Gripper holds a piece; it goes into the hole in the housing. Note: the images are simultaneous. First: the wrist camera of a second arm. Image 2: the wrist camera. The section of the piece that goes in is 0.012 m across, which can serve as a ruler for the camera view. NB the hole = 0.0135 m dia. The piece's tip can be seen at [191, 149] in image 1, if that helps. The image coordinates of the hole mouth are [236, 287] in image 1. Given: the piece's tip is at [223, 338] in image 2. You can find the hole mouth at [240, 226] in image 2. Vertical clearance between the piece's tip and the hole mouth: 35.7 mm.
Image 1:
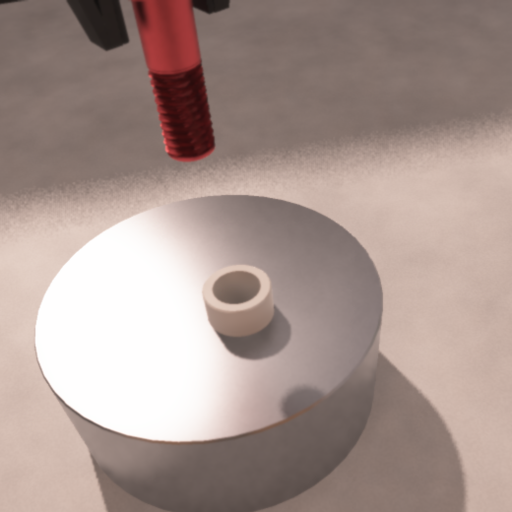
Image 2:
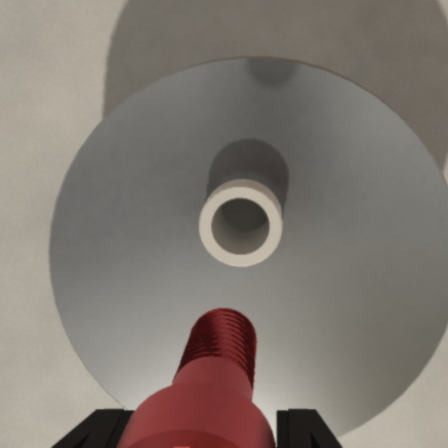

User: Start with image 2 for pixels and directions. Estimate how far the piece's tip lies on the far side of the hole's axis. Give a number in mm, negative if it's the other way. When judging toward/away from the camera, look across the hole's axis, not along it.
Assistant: 11.9
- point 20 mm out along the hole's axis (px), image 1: [226, 227]
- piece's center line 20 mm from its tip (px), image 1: [174, 62]
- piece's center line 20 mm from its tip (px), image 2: [211, 393]
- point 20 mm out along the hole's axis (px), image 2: [234, 248]
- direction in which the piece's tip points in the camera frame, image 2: [0.00, -0.18, 0.98]
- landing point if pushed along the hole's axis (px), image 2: [237, 277]
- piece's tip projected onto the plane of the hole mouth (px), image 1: [214, 264]
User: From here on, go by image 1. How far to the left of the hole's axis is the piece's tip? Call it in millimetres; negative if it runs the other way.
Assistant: 4.9
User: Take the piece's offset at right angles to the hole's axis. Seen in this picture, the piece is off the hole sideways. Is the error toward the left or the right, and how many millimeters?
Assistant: Toward the left, 4.9 mm
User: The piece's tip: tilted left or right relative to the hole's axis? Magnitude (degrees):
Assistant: 0 deg
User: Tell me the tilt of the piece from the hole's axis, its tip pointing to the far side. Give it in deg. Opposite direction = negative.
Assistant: 0
